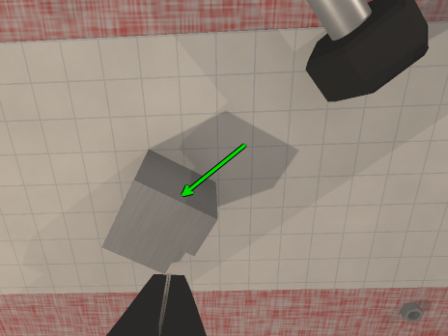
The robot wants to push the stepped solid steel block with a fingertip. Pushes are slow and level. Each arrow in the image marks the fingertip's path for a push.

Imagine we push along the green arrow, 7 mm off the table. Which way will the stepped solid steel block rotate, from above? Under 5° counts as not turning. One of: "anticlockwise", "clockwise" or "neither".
clockwise
